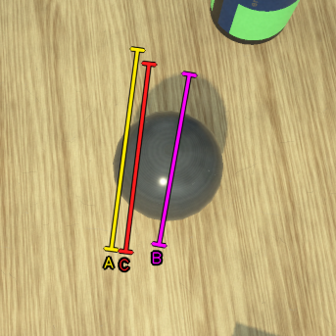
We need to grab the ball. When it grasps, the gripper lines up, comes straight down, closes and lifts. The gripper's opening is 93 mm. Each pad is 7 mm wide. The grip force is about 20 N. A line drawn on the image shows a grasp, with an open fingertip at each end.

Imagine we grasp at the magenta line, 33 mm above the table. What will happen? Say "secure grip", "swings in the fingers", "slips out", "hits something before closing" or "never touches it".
secure grip
